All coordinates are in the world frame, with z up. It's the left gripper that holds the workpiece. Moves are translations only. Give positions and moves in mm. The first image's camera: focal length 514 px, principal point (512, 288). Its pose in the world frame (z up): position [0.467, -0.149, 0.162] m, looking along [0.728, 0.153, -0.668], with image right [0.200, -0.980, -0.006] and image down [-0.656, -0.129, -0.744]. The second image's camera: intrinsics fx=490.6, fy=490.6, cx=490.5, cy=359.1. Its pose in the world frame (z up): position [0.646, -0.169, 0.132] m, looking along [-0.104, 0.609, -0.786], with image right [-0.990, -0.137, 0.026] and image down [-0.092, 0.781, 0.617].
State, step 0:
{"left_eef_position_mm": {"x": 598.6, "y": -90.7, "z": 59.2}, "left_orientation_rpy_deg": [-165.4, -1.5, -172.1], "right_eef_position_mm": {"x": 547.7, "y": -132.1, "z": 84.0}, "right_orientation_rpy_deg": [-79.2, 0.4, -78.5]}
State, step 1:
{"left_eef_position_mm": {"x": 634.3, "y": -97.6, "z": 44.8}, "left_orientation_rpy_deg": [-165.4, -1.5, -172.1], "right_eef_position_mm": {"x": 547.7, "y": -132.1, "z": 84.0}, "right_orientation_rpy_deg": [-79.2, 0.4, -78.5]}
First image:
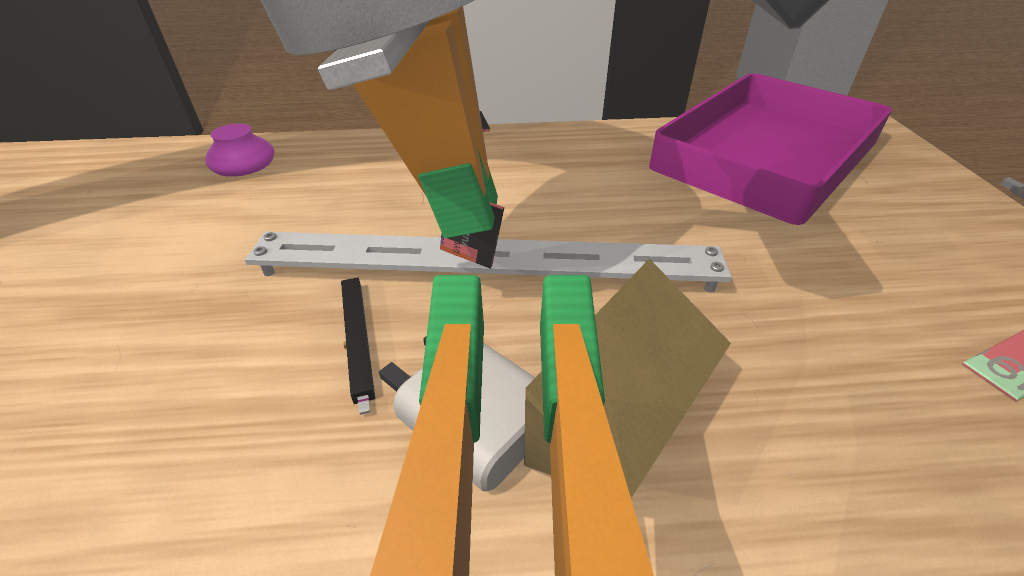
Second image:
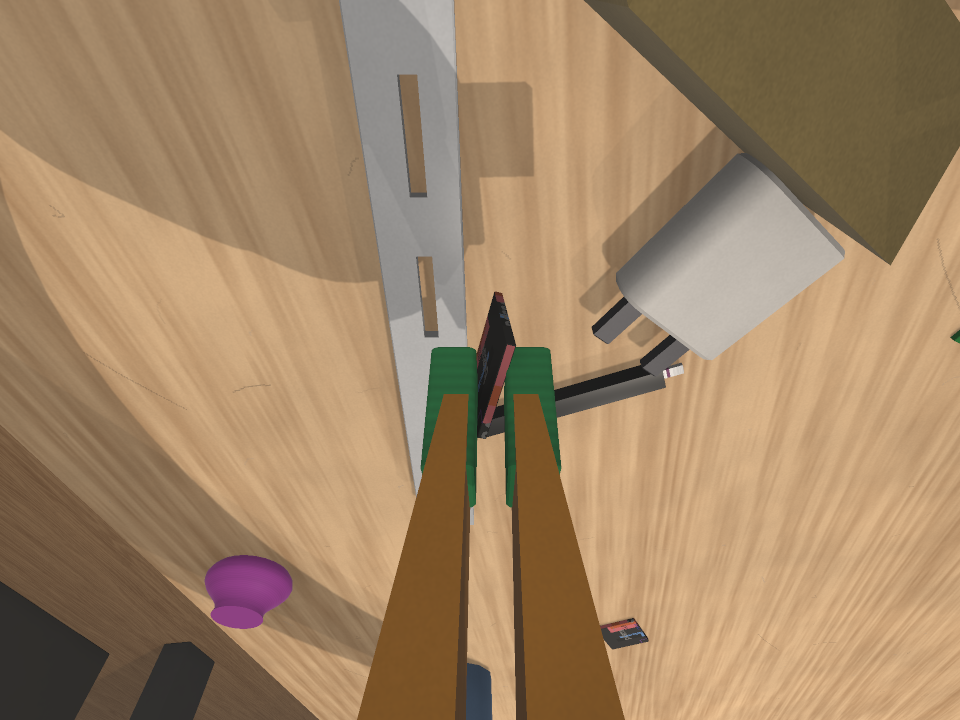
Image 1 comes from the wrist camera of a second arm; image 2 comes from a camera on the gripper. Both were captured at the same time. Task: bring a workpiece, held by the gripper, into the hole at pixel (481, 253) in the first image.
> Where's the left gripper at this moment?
{"x": 634.3, "y": -97.6, "z": 44.8}
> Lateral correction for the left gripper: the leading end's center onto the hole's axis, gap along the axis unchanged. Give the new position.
{"x": 650.9, "y": -100.1, "z": 44.8}
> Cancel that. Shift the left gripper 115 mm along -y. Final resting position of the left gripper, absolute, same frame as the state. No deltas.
{"x": 634.3, "y": -212.6, "z": 44.8}
